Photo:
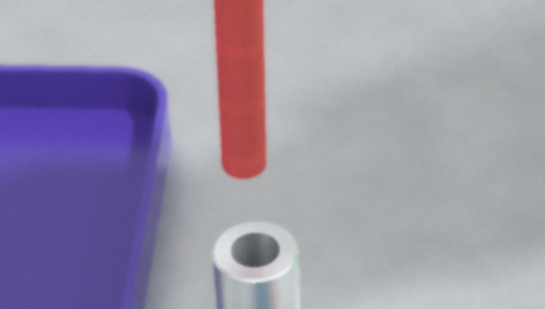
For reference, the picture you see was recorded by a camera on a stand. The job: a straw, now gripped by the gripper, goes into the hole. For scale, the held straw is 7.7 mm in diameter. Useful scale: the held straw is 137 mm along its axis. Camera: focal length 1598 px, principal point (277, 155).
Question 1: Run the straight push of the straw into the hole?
Not yet. Tilt the straw's top 4 degrees further from the camera, pivoting on its tip. Move the straw 1 mm to the right and 8 mm nearer to the camera. Then guide it straight in.

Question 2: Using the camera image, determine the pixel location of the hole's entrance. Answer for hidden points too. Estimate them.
(255, 249)

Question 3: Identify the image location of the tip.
(243, 163)

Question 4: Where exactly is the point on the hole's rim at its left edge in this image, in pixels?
(230, 251)

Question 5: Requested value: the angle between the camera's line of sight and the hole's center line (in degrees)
45 degrees

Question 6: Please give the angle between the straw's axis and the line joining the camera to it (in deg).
45 degrees

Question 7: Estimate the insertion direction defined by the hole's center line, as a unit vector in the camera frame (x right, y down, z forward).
[0.03, 0.75, 0.66]

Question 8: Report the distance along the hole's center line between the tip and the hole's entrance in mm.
13 mm

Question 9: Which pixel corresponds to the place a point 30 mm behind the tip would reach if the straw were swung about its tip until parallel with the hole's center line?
(235, 19)

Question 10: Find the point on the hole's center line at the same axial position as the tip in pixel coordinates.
(252, 193)

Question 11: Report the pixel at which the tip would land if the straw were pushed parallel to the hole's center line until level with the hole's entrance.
(247, 218)
